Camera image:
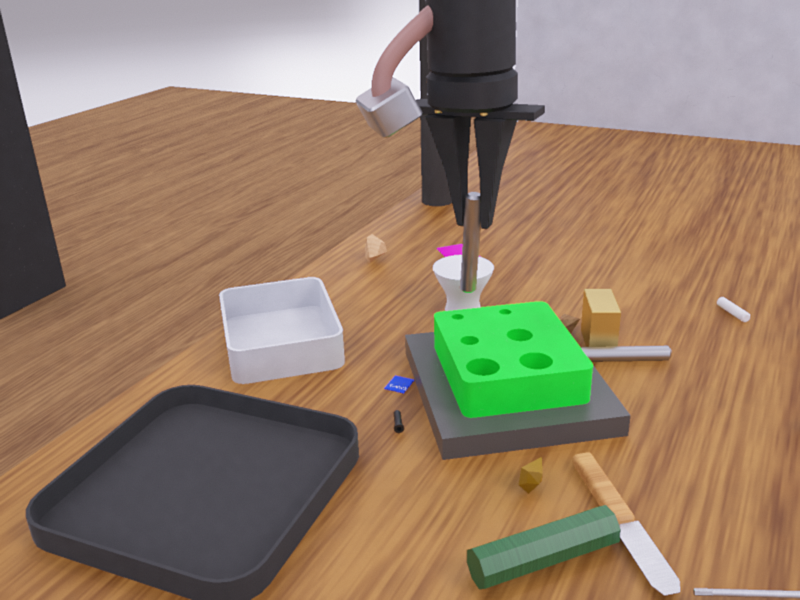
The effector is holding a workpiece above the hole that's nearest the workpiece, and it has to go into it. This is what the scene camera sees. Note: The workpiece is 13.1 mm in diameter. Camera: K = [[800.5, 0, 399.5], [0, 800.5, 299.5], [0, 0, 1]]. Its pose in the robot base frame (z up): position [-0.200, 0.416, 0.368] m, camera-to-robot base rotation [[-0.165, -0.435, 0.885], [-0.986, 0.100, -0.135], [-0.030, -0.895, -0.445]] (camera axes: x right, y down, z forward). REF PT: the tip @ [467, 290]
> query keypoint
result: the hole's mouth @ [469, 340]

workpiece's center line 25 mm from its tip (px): [469, 261]
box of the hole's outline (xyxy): [460, 335, 478, 345]
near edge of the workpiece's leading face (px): [467, 293]
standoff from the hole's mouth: 44.1 mm
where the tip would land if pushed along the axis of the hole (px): [467, 339]

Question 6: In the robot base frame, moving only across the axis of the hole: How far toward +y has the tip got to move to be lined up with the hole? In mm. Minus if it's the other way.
-1.5

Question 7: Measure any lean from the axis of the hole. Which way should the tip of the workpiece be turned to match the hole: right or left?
Right

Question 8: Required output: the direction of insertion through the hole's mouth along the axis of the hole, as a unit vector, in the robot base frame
[0.00, 0.00, -1.00]

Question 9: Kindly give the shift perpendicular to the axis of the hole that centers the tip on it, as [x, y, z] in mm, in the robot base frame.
[-1.5, -1.5, 0.0]

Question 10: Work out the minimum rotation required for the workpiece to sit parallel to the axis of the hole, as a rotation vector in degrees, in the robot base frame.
[-3, 2, 0]
